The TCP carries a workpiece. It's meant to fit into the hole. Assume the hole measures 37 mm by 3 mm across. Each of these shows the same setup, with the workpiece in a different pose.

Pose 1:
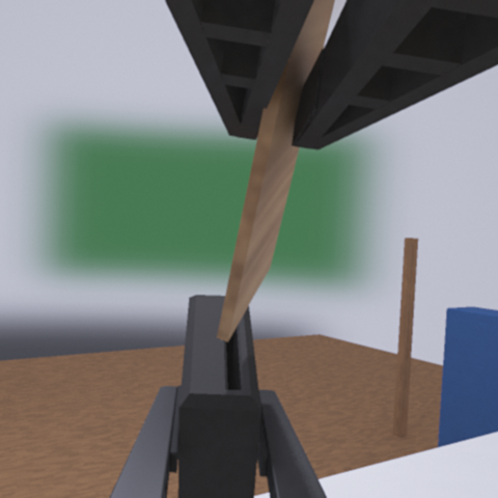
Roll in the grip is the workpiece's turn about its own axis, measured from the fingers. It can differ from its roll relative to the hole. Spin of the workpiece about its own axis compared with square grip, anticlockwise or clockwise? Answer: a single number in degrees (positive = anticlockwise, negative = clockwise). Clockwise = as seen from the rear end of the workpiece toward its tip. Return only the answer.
-17

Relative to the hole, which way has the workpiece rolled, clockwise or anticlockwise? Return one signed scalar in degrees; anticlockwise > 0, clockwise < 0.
-19

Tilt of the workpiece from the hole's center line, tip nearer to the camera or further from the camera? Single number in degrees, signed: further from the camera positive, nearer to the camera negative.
5

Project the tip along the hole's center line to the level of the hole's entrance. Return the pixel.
(243, 340)

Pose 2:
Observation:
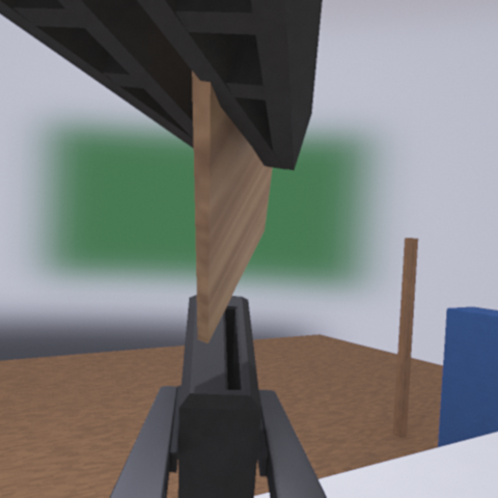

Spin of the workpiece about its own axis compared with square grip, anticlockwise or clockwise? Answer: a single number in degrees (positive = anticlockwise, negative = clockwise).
2

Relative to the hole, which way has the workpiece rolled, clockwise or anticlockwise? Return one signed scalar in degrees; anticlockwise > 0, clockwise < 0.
-23

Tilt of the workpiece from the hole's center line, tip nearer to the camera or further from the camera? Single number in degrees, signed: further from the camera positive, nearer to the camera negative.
29

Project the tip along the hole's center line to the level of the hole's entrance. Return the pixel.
(230, 334)

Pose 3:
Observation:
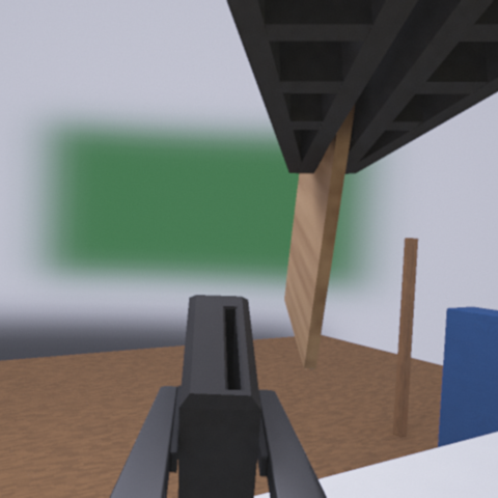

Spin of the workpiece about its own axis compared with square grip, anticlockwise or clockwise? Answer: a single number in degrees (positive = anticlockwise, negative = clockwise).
0

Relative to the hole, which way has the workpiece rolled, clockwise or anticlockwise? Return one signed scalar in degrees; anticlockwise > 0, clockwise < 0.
0

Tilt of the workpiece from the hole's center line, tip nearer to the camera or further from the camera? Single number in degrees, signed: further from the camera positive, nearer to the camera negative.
-4

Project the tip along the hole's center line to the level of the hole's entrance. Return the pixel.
(296, 342)

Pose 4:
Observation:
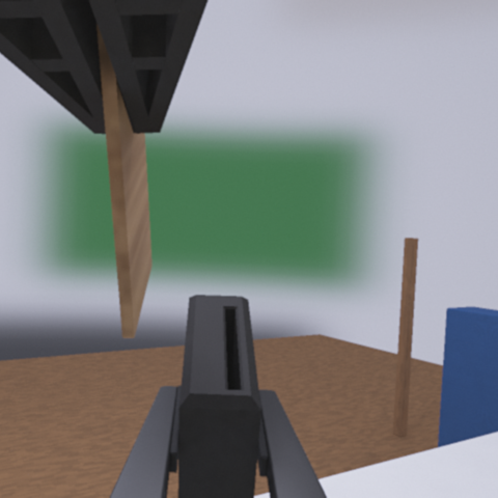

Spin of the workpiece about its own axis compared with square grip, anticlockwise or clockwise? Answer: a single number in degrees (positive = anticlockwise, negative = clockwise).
0

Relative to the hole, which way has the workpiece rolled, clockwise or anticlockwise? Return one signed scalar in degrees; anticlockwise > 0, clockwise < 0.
0

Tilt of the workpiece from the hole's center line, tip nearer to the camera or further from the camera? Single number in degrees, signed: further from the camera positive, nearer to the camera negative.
0

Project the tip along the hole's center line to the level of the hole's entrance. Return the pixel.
(139, 340)

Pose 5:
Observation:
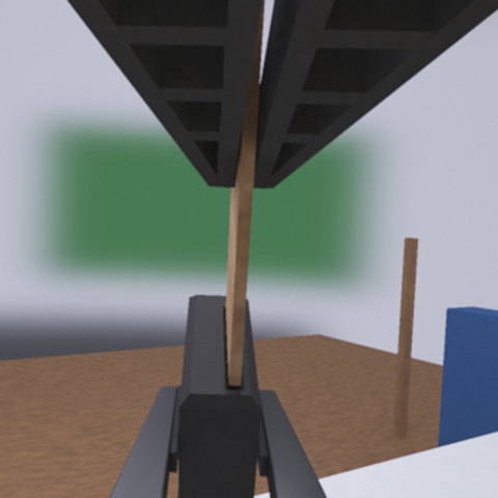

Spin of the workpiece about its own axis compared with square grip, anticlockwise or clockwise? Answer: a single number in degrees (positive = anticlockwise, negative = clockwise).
0

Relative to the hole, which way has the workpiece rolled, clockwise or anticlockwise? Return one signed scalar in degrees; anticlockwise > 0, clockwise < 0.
0

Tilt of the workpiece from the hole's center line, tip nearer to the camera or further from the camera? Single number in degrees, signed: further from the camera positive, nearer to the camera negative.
0

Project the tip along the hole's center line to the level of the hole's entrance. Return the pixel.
(232, 342)

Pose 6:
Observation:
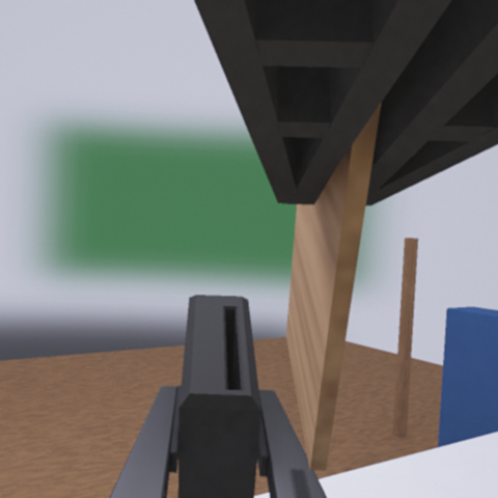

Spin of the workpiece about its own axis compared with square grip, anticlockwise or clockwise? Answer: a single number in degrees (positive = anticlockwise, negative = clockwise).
0

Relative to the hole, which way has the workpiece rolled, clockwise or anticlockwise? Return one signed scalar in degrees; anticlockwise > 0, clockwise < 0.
0

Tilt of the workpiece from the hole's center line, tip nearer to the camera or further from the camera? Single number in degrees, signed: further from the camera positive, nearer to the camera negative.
6

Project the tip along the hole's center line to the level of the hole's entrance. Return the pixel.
(298, 429)
